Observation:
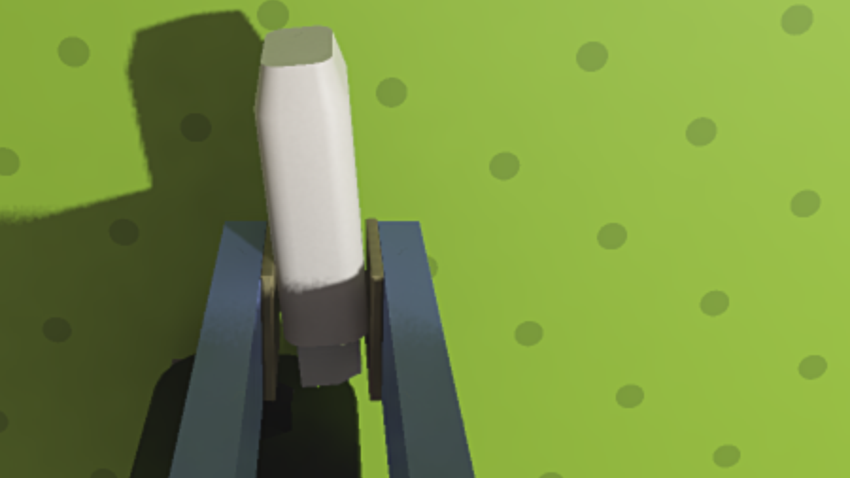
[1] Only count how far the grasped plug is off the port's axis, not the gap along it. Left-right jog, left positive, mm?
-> 10.0 mm
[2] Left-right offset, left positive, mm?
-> -10.0 mm
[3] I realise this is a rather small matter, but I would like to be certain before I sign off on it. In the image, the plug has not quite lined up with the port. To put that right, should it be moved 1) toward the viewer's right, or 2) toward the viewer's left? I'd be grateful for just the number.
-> 2
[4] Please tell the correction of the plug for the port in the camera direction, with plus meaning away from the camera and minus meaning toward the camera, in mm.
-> -1.3 mm
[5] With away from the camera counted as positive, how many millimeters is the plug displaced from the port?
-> 1.3 mm
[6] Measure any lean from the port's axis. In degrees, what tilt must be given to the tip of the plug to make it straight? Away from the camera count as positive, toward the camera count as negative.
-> -4°
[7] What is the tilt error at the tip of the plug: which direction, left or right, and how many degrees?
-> Right, 10°
